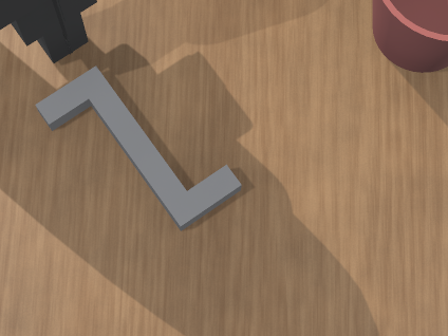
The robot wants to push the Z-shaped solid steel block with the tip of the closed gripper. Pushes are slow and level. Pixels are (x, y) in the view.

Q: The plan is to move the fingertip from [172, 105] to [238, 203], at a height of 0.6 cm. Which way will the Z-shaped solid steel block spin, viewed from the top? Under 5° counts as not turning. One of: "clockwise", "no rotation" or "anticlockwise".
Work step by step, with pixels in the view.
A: In the view, it goes mostly down.
The center of mass is at [137, 147].
The push's line passes right of the center of mass.
Pushing down, right of the center of mass, turns it clockwise.
Answer: clockwise
